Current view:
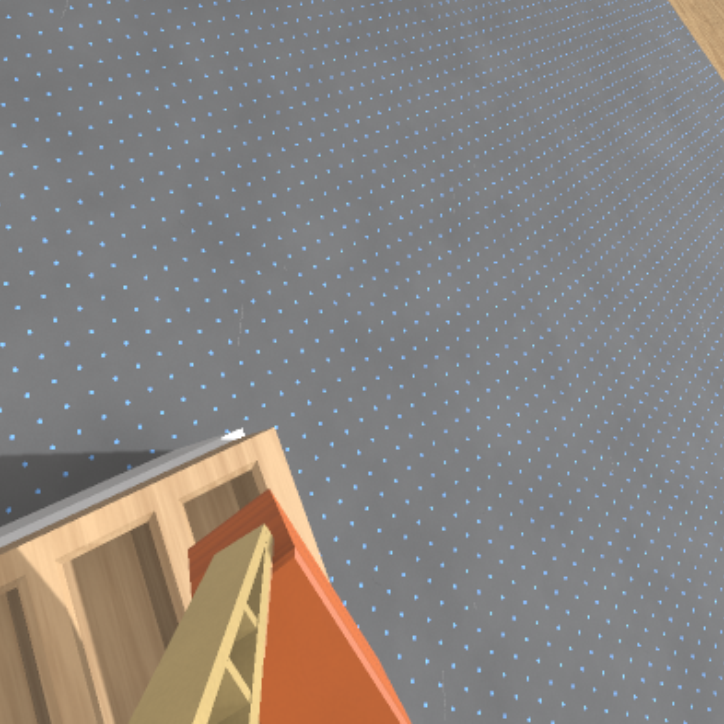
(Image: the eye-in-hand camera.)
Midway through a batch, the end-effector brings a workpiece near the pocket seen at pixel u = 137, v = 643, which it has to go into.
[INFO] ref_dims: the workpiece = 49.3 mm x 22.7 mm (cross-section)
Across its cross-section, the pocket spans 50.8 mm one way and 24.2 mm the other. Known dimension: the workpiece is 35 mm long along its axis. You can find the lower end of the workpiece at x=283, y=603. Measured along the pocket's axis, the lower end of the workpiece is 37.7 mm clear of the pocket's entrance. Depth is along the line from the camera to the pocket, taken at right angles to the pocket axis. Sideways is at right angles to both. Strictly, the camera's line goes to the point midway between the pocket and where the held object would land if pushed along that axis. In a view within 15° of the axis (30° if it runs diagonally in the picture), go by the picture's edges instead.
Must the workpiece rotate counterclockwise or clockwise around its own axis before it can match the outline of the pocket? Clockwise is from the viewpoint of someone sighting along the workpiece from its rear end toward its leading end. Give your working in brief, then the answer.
Across its leading end, its midline runs from x=247, y=632 to x=319, y=574
Matched to the pocket, that would run from x=242, y=620 to x=324, y=585
So it's rolled about 16° counterclockwise
Answer: clockwise
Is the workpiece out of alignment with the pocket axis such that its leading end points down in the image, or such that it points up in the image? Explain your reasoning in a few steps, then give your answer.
Leading end at x=283, y=603
30 mm back along its center line: x=309, y=680
If it were straight, that would be at x=356, y=608
The difference has a component of 77.6 px down in the image
At about 6.01 px/mm, that's 77.6 / 6.01 = 12.9 mm
Its rear end leans asin(12.9 / 30) = 25° that way, so its leading end points up in the image
Answer: up
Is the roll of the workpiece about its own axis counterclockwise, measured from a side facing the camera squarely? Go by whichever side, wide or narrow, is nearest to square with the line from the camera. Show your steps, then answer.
Across its leading end, its midline runs from x=247, y=632 to x=319, y=574
Square to the camera, that would run from x=242, y=623 to x=323, y=583
So it's rolled about 13° counterclockwise
Answer: yes
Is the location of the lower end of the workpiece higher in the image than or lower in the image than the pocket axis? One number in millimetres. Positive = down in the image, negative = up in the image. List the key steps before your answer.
Leading end at x=283, y=603, pocket at x=137, y=643
Gap along the axis ≈ 37.7 mm
Pushed straight in, it lands at x=216, y=597
Its miss has a component of 57.0 px up in the image
Scale that way ≈ 4.5 px/mm
Offset = 57.0 / 4.5 = 12.7 mm
Answer: -12.7
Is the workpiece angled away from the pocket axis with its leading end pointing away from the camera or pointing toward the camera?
away
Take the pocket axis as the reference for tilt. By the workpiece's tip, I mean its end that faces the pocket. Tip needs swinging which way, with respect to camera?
Toward the camera.
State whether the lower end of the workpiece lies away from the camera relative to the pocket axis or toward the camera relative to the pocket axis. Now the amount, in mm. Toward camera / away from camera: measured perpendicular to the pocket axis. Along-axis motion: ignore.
away, 19.8 mm
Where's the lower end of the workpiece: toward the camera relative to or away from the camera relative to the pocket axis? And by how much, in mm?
away, 19.8 mm
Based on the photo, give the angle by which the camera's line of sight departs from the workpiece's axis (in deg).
28°
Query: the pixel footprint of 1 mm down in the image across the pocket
4.8
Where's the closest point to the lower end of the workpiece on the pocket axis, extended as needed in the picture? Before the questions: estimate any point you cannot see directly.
x=197, y=658
